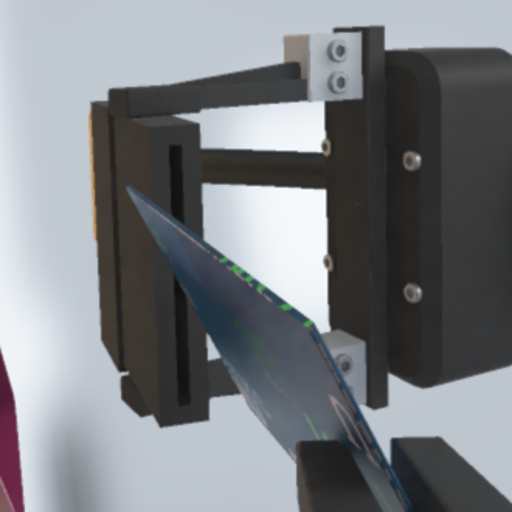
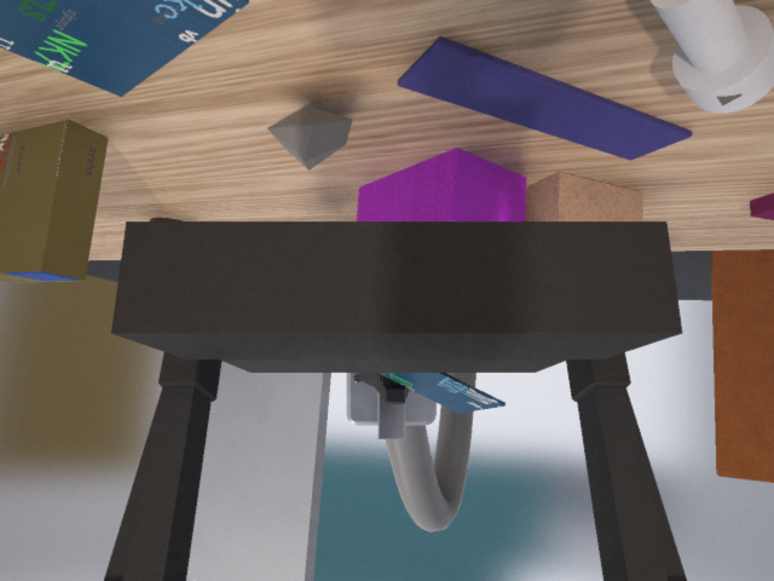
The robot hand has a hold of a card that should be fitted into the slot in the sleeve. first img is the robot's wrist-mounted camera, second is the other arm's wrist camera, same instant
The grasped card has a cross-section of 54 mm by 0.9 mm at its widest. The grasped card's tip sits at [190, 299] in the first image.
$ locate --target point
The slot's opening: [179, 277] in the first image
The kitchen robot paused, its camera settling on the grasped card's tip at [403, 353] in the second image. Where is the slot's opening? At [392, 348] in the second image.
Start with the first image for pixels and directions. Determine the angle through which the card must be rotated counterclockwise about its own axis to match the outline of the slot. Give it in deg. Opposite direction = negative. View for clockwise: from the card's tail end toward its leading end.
-27
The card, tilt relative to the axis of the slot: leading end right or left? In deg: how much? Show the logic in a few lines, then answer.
Leading end at [190, 299]
50 mm back along its center line: [288, 399]
If it were straight, that would be at [291, 400]
The difference has a component of 3.4 px left
At about 6.52 px/mm, that's 3.4 / 6.52 = 0.5 mm
Its tail end leans asin(0.5 / 50) = 1° that way, so its leading end points right
Answer: 1° right
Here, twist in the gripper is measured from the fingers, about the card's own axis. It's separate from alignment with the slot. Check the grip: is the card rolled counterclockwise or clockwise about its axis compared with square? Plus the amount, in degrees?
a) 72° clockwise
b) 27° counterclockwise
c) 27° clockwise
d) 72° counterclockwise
b
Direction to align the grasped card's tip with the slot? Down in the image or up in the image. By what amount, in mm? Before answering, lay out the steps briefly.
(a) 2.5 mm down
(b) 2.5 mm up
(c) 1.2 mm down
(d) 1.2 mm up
Leading end at [190, 299], slot at [179, 277]
Gap along the axis ≈ 7.4 mm
Pushed straight in, it lands at [180, 289]
Its miss has a component of 11.9 px down in the image
Scale that way ≈ 4.67 px/mm
Offset = 11.9 / 4.67 = 2.5 mm
Answer: b
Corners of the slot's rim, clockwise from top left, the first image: [168, 145], [181, 144], [190, 404], [178, 406]
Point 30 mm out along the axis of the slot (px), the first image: [227, 323]
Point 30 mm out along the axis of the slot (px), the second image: [392, 364]
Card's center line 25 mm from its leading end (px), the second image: [400, 364]
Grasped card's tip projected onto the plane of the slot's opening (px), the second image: [404, 349]
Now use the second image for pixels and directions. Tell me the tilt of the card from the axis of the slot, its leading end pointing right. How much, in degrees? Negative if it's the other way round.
0
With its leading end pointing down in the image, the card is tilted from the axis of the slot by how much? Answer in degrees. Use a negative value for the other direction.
1
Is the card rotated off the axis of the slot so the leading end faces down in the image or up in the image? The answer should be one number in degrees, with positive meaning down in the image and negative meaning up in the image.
1
